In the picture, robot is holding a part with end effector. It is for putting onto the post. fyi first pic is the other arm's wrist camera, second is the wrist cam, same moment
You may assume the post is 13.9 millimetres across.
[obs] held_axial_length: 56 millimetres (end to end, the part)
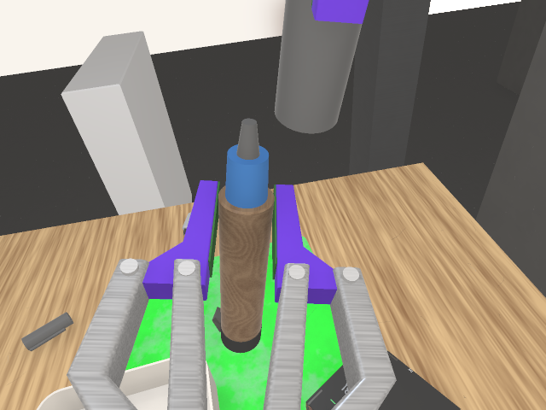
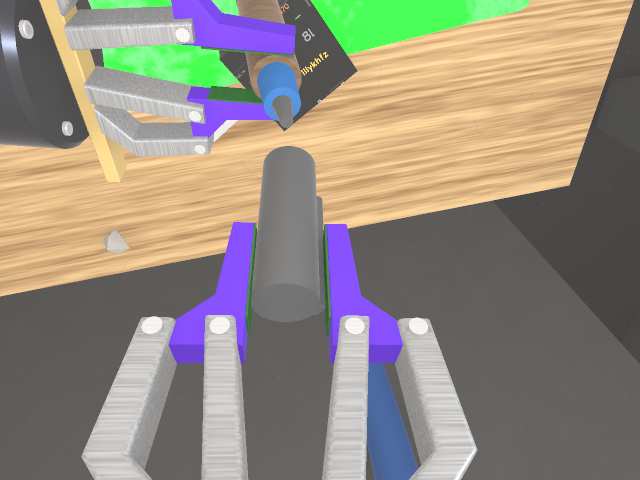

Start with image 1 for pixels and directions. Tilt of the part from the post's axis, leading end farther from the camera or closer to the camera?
Farther
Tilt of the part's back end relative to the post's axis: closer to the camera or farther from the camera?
Closer
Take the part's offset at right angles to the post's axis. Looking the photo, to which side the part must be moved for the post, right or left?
Left
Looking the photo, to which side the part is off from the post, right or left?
Right
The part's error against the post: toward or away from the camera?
Away
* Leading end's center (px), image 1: (306, 114)
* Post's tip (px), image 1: (249, 121)
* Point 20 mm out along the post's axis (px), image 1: (252, 47)
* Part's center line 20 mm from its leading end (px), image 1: (318, 43)
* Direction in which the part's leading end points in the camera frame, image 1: [-0.09, 0.65, 0.75]
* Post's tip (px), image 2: (286, 122)
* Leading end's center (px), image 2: (289, 167)
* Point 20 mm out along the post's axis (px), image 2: (296, 161)
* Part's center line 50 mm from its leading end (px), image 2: (286, 285)
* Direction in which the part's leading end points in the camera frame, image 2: [-0.03, -0.76, 0.65]
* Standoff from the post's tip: 2.8 mm
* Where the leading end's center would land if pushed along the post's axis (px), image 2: (288, 161)
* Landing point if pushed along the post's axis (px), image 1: (304, 123)
